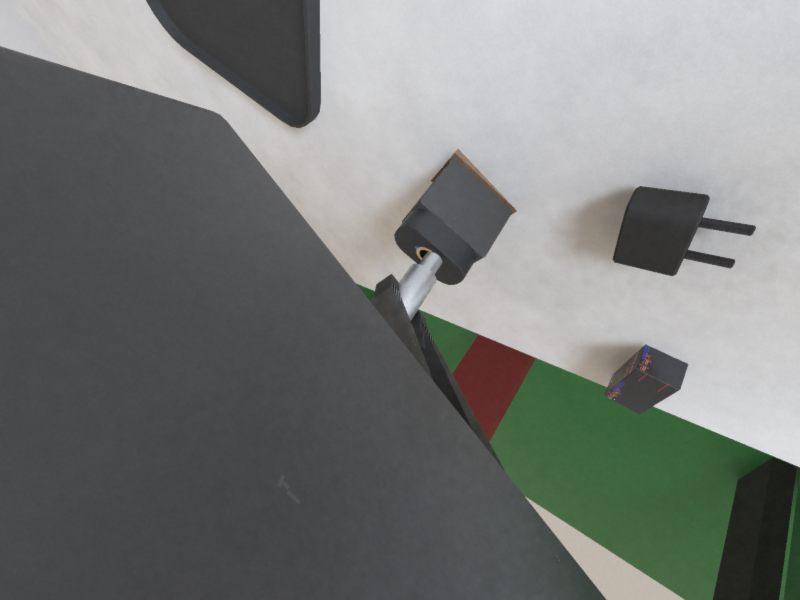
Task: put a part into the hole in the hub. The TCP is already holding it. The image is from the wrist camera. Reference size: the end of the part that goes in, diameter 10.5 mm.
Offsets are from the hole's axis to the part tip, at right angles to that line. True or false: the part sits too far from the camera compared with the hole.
False

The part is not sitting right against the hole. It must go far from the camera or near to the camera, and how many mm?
Far from the camera, by 8 mm.

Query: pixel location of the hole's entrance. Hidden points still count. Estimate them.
(427, 256)

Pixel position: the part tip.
(435, 256)

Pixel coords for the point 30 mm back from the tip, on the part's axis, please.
(408, 296)

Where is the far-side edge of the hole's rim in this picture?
(424, 260)

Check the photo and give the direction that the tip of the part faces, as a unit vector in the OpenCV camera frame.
[0.53, -0.75, 0.40]

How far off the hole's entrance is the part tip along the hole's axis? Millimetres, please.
2 mm

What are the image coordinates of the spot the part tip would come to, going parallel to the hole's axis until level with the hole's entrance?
(437, 254)

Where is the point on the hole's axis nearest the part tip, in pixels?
(425, 259)
